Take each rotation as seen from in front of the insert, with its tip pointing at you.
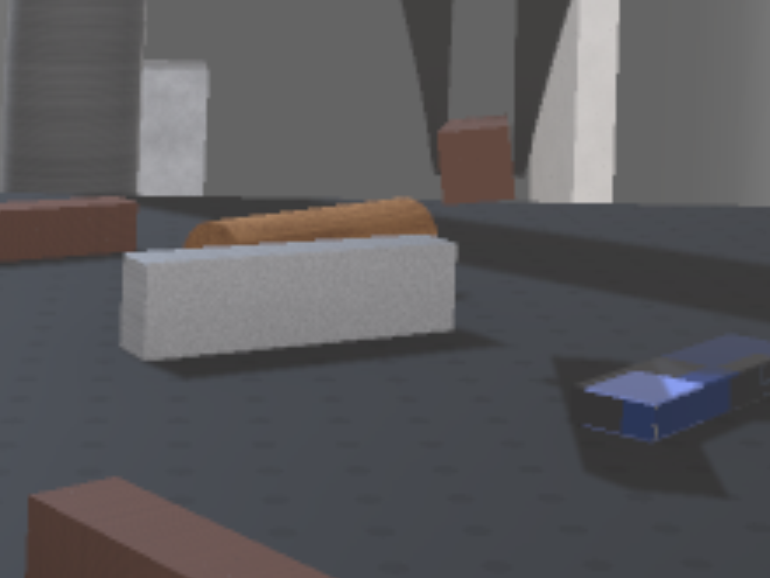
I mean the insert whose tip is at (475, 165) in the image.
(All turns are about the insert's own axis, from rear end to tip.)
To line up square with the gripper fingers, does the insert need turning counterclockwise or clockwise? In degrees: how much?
clockwise, 7°
